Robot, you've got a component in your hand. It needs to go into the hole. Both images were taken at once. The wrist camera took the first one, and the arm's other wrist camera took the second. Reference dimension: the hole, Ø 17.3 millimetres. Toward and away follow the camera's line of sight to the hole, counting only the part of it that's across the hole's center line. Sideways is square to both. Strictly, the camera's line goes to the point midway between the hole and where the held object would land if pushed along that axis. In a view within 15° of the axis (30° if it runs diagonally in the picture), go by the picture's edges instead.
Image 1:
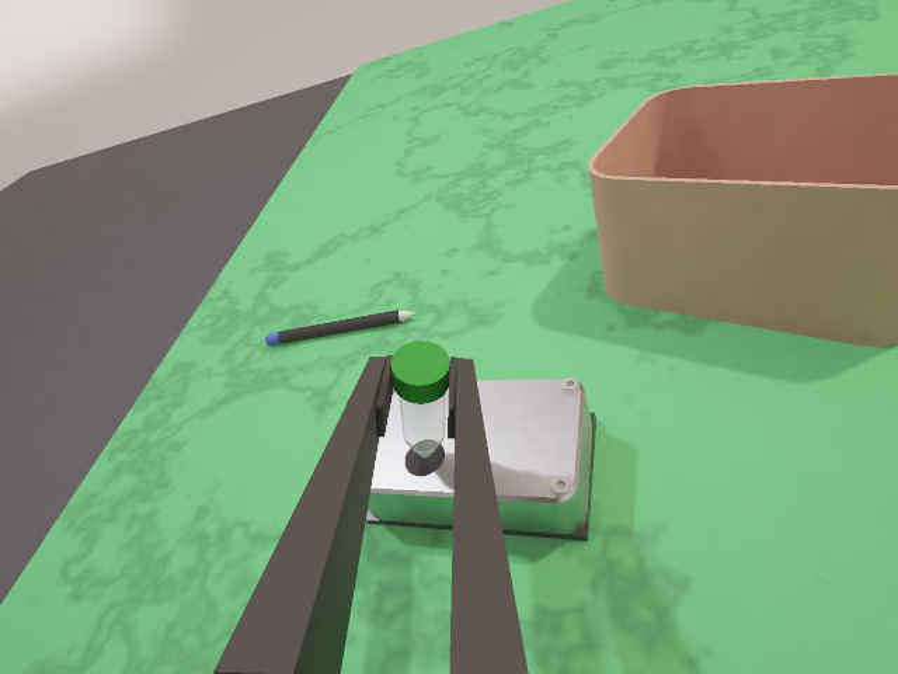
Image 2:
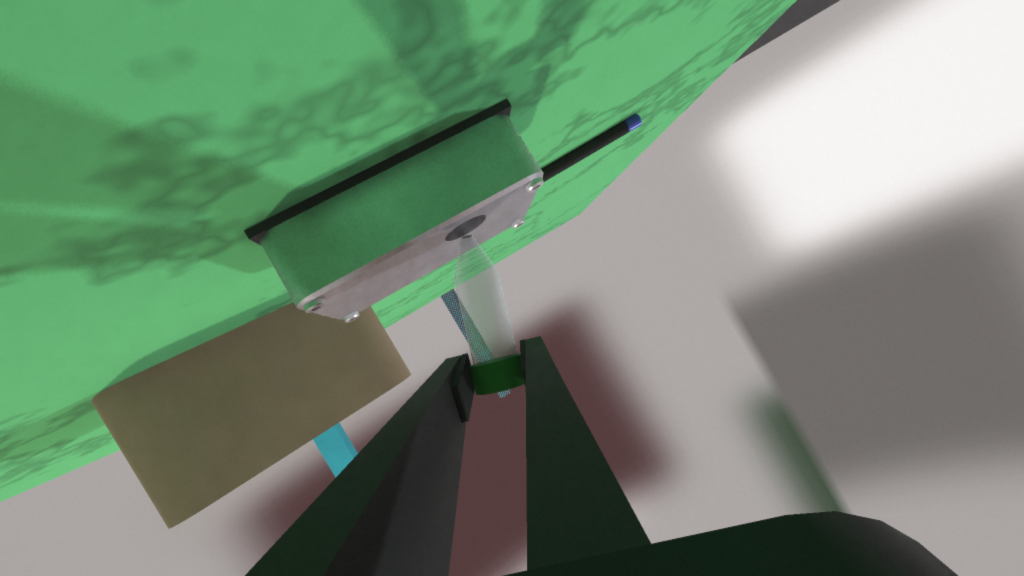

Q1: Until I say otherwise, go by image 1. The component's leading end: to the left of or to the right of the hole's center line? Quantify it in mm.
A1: Right, 1 mm
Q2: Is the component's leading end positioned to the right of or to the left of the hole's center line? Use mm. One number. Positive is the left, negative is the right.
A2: -1
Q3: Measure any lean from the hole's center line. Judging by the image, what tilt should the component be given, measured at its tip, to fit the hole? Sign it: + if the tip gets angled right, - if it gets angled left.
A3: 14°
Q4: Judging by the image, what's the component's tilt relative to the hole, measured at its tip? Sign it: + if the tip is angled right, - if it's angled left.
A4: -14°
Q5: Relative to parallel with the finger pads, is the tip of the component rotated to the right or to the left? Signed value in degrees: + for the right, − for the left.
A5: 0
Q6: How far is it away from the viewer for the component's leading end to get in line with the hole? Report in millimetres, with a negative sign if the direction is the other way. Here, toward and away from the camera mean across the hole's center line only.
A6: 1
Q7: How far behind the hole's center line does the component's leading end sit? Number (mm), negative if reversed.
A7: -1
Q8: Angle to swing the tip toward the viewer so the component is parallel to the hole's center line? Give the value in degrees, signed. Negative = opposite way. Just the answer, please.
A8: 10
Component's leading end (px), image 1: [425, 453]
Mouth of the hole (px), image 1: [424, 457]
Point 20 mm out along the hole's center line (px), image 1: [407, 428]
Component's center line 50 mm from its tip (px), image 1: [421, 372]
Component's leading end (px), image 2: [466, 236]
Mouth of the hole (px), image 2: [465, 228]
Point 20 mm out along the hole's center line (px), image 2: [494, 275]
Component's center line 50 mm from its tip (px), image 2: [498, 372]
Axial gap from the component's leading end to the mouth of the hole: 3 mm
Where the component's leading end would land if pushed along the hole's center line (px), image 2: [462, 230]
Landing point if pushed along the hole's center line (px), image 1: [427, 457]
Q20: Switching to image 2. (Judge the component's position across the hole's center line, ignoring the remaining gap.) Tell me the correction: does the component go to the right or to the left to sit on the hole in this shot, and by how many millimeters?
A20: To the right, 1 millimeter
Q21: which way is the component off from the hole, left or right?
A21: left
